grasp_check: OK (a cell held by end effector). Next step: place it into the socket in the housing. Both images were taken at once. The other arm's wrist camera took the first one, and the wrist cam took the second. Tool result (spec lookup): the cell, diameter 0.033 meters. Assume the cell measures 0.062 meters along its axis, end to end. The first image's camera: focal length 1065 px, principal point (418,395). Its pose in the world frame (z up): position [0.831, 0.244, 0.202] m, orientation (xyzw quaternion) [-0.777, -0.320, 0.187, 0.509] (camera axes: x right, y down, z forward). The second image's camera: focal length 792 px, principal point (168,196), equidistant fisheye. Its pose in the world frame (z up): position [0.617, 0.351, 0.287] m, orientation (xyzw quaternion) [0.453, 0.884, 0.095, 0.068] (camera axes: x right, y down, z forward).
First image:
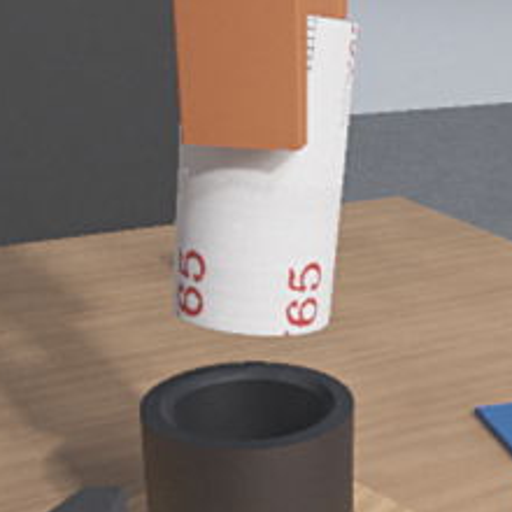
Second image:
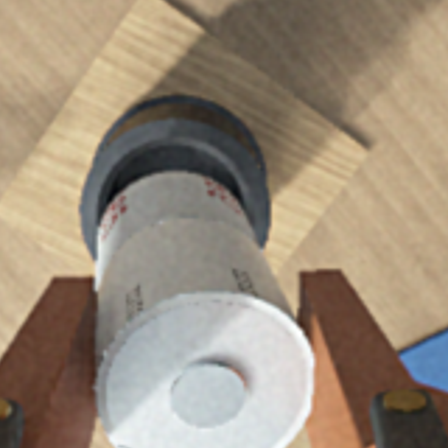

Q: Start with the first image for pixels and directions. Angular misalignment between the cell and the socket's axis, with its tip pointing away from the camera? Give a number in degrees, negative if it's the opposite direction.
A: -5

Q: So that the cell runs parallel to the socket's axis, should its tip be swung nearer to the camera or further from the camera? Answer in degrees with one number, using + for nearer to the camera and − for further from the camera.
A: -5

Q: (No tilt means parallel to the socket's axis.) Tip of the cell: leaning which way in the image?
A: Left

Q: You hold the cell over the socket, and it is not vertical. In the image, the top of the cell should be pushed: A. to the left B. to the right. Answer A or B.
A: A
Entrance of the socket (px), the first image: (248,401)
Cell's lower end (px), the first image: (250,314)
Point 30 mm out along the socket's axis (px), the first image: (244,271)
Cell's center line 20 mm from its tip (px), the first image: (257,221)
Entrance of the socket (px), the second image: (175,215)
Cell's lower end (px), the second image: (174,244)
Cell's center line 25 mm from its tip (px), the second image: (184,292)
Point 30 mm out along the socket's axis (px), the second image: (171,253)
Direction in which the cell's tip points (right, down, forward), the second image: [-0.07, -0.30, 0.95]
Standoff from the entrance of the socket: 20.4 mm
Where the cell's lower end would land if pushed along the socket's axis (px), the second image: (176,220)
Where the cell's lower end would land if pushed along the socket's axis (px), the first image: (253,401)

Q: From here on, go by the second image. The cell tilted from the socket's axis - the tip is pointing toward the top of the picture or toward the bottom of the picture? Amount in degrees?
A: 4 degrees up

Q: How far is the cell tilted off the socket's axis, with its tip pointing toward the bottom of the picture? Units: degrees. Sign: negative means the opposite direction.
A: -4

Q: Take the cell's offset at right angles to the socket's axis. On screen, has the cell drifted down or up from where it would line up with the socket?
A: Down
